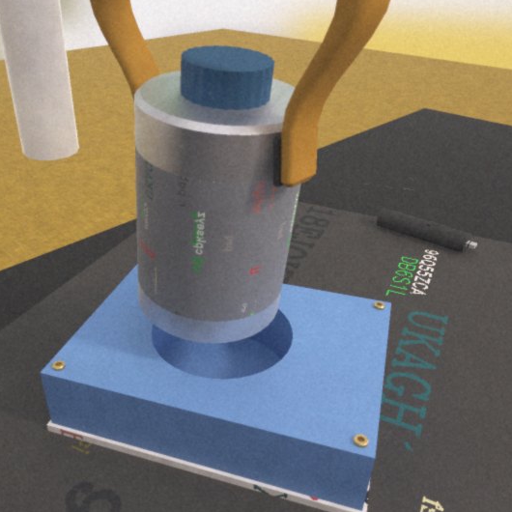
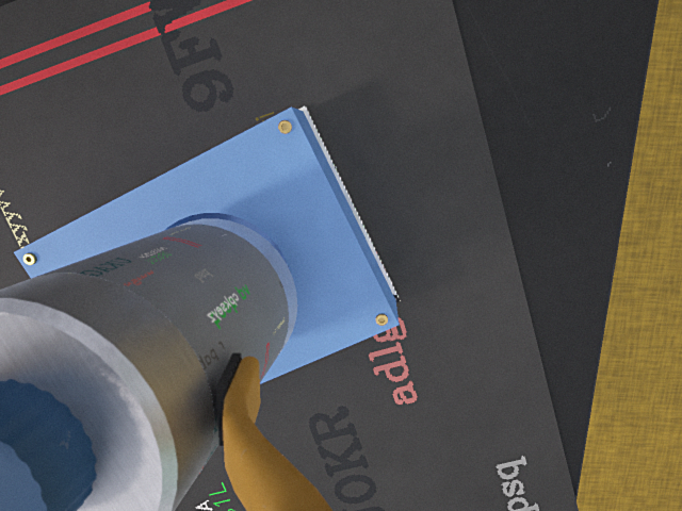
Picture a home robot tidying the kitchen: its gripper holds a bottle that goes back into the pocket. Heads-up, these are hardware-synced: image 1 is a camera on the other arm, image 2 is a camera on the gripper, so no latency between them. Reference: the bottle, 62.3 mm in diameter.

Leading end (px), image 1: x=208, y=297
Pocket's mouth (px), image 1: x=221, y=330
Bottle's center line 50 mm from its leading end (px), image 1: x=216, y=198
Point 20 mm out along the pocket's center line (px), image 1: x=222, y=293
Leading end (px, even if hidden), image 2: x=221, y=296
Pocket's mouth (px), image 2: x=217, y=287
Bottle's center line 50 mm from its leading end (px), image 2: x=145, y=355
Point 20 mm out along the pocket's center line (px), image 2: x=200, y=304
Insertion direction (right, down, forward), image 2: [0.05, -0.24, 0.97]
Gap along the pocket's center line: 15.5 mm
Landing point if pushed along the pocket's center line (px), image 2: x=233, y=283
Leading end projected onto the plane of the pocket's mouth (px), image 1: x=208, y=325
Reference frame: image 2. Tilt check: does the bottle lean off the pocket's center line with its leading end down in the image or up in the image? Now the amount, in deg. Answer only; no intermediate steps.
Down, 0.3°
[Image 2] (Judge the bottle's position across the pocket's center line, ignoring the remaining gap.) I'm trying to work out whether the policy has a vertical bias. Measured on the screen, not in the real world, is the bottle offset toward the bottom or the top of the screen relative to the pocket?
Top
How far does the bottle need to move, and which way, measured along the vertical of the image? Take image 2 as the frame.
1.8 mm toward the bottom
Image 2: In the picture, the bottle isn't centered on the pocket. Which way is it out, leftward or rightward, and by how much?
Rightward, 6.8 mm
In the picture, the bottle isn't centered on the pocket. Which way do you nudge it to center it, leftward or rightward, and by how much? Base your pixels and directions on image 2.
Leftward, 6.8 mm
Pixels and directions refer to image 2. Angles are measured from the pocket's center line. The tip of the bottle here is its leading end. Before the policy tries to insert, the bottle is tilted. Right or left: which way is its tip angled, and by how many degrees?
Right, 6.0 degrees
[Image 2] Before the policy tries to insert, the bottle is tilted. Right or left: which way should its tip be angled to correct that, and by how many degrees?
Left, 6.0 degrees
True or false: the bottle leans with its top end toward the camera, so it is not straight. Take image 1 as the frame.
True
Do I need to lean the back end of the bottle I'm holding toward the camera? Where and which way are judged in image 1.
No.
